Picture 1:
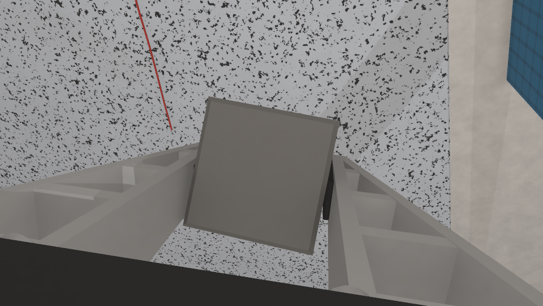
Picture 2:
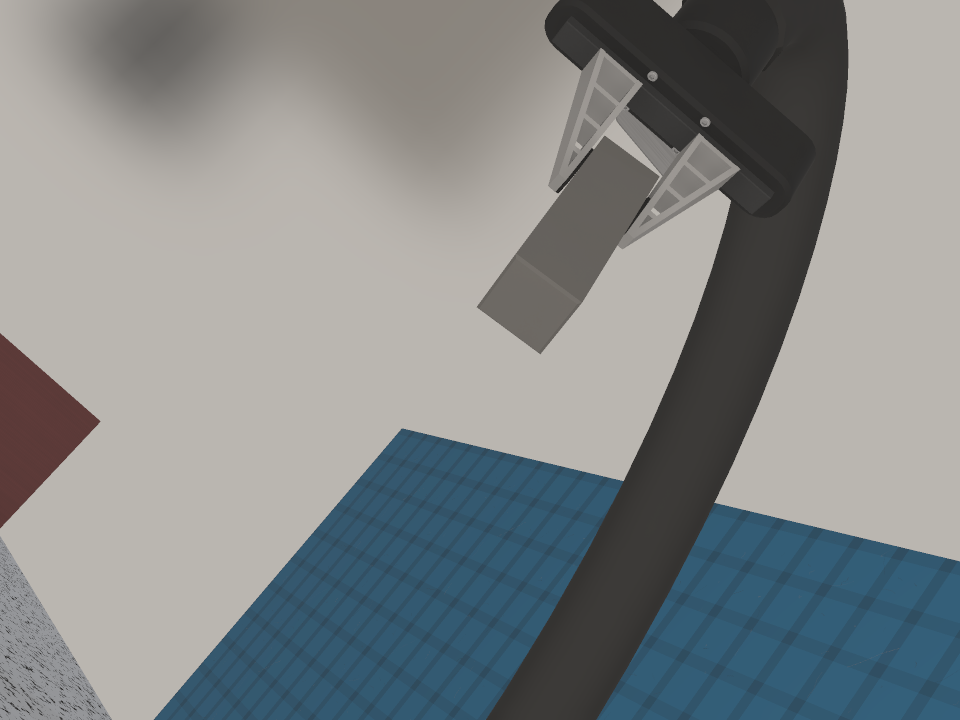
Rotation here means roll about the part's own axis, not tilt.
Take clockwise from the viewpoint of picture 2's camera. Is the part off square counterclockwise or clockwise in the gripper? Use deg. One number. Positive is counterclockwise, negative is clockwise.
5
